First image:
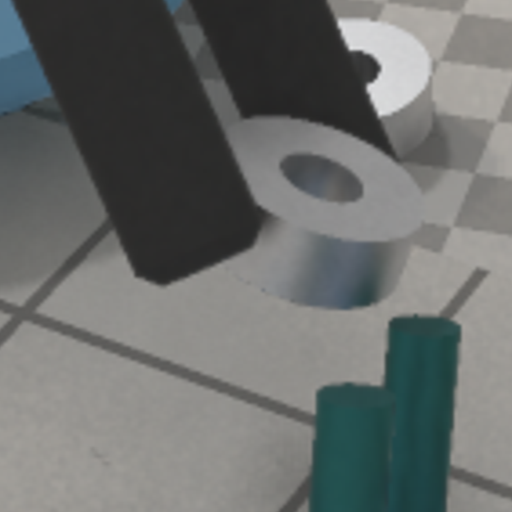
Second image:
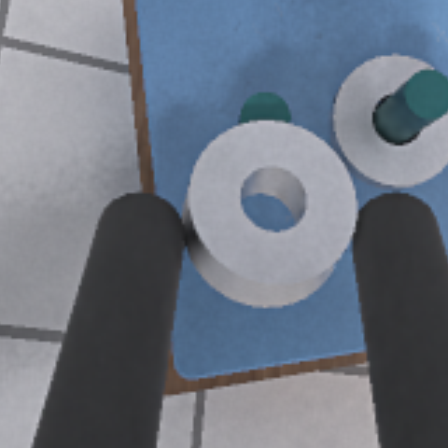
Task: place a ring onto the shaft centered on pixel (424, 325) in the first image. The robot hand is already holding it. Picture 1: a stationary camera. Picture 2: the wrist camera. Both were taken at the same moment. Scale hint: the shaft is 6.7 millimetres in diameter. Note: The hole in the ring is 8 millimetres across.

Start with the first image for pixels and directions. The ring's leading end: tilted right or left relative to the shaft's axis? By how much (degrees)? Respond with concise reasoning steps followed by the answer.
Leading end at (294, 247)
10 mm back along its center line: (329, 157)
If it were straight, that would be at (301, 142)
The difference has a component of 29.5 px right
At about 11.14 px/mm, that's 29.5 / 11.14 = 2.6 mm
Its back end leans asin(2.6 / 10) = 15° that way, so its leading end points left
Answer: Left, 15°
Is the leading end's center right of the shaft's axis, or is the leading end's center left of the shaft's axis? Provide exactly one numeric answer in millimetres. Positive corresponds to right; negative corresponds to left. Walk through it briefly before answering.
Leading end at (294, 247), shaft at (424, 325)
Gap along the axis ≈ 4.8 mm
Pushed straight on, it lands at (291, 297)
Its miss has a component of 135.2 px left
Scale that way ≈ 11.02 px/mm
Offset = 135.2 / 11.02 = 12.3 mm
Answer: -12.3
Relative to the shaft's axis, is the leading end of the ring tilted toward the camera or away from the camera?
Away
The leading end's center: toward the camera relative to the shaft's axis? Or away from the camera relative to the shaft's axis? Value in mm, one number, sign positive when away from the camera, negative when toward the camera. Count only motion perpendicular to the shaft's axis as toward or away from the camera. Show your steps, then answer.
Leading end at (294, 247), shaft at (424, 325)
Gap along the axis ≈ 4.8 mm
Pushed straight on, it lands at (291, 297)
Its miss has a component of 18.7 px away from the camera
Scale that way ≈ 3.17 px/mm
Offset = 18.7 / 3.17 = 5.9 mm
Answer: 5.9
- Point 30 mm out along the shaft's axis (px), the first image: (450, 1)
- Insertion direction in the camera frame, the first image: [-0.09, 0.96, 0.27]
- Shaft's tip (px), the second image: (265, 117)
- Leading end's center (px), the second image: (262, 224)
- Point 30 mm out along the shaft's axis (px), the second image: (280, 78)
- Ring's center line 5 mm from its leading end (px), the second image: (269, 208)
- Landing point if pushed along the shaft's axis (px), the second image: (260, 226)
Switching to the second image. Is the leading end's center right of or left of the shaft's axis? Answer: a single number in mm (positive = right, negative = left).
-0.6
